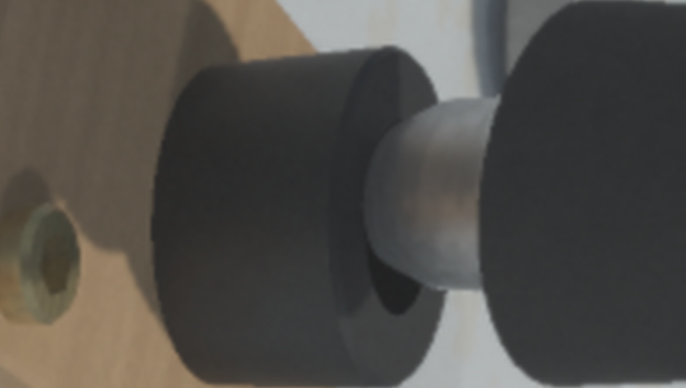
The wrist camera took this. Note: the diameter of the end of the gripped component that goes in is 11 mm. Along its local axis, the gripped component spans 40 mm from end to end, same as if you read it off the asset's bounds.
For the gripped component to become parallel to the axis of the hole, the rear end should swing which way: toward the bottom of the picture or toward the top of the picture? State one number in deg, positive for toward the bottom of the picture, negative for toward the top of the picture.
-3

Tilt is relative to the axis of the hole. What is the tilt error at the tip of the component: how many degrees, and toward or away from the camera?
10° away from the camera

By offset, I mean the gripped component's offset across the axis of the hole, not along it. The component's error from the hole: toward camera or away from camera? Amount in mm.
Toward camera, 2.3 mm.

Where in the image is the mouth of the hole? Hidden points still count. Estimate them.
(399, 218)

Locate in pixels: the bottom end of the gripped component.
(403, 194)

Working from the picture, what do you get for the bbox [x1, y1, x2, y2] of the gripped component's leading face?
[363, 121, 442, 266]

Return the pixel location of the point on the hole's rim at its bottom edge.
(399, 315)

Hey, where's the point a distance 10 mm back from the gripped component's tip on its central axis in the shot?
(601, 195)

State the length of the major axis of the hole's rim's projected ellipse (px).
194 px

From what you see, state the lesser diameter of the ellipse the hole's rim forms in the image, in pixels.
68 px

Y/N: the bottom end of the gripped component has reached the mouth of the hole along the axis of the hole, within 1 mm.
yes

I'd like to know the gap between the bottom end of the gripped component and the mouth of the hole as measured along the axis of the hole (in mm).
0.9 mm

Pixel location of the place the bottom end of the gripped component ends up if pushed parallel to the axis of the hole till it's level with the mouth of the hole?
(386, 195)

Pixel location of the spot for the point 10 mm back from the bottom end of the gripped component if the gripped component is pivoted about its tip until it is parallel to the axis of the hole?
(614, 183)
